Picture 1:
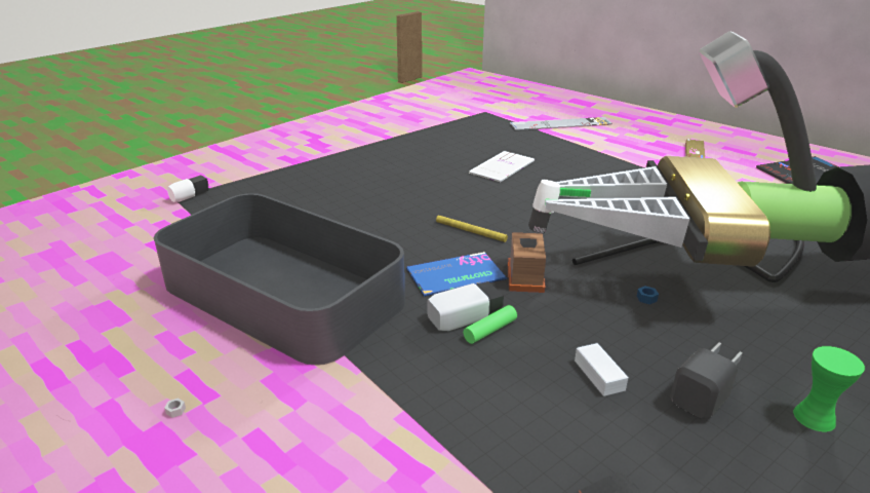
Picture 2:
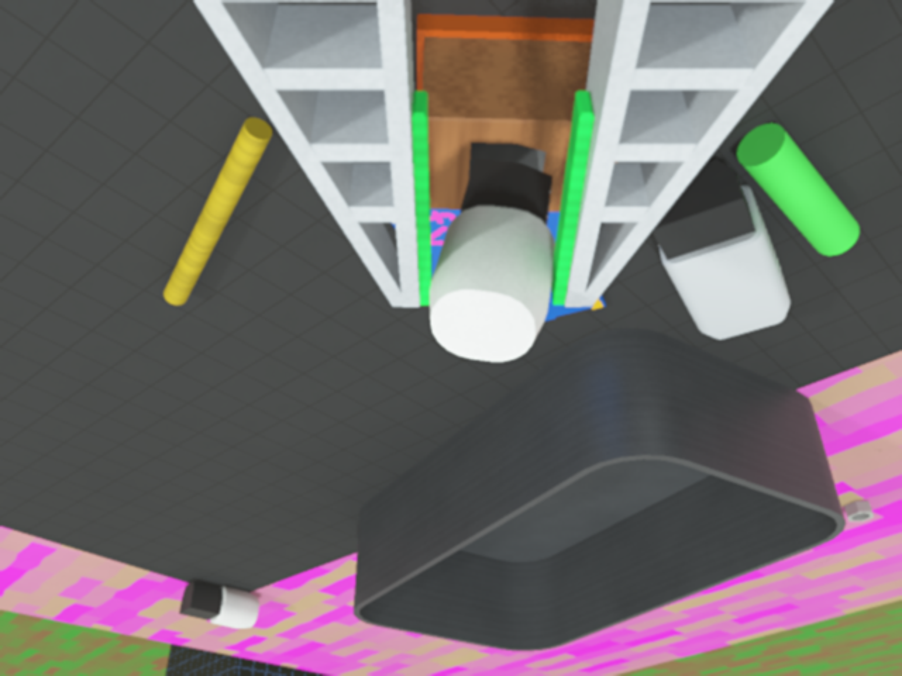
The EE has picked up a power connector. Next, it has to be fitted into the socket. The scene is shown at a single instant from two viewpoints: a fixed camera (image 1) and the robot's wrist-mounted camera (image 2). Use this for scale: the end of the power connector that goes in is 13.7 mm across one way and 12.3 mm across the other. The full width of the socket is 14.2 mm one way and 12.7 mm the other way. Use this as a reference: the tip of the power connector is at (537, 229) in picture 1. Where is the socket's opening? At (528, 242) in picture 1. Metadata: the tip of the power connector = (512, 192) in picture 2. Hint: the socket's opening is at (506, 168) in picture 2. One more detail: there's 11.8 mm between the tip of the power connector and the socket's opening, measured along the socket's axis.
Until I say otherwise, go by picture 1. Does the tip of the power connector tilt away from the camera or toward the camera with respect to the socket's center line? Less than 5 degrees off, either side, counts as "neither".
toward
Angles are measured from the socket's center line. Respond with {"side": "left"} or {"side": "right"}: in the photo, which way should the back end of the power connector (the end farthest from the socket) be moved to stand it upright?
{"side": "left"}
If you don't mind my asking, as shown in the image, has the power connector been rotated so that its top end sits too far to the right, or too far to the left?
Its top end sits 10° too far to the right.
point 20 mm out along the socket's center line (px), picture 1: (530, 219)
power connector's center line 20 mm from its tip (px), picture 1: (544, 204)
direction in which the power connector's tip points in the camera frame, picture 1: [-0.21, 0.91, 0.35]
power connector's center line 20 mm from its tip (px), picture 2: (497, 259)
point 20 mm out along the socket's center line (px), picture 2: (510, 247)
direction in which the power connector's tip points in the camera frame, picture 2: [0.17, -0.67, 0.73]
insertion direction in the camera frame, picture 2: [0.00, -0.81, 0.58]
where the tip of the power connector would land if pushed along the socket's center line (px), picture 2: (509, 146)
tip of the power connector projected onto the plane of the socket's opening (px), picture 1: (535, 243)
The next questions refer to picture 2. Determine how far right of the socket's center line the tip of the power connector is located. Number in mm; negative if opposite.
0.8
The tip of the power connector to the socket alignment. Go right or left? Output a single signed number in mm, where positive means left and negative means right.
0.8
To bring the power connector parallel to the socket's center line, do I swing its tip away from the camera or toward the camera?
toward
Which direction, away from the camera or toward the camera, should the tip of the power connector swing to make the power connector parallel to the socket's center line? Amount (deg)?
13 degrees toward
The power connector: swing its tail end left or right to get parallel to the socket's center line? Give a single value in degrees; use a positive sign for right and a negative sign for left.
9
